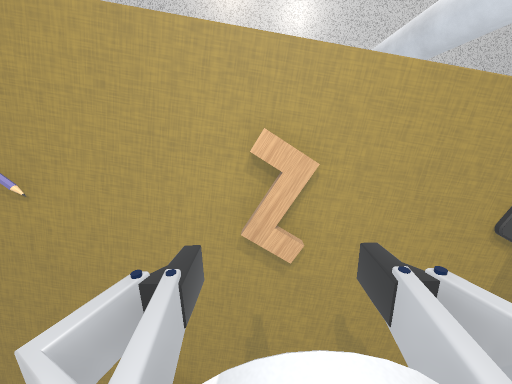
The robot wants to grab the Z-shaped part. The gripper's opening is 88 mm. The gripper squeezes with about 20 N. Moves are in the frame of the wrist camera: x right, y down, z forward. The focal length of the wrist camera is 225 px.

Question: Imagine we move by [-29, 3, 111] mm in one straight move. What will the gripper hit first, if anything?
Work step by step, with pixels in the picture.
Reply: Path of the gripper's tip: [280, 262] to [241, 232]
Height above the table: 127 mm to 22 mm
Nothing is in the way.
Answer: Nothing

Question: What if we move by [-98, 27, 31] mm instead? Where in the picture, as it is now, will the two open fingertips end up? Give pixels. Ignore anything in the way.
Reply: [74, 287] and [197, 286]

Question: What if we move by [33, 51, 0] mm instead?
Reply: [261, 352] and [417, 352]

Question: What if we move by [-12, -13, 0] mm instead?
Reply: [181, 240] and [336, 238]

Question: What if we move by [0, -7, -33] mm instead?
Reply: [184, 271] and [394, 268]
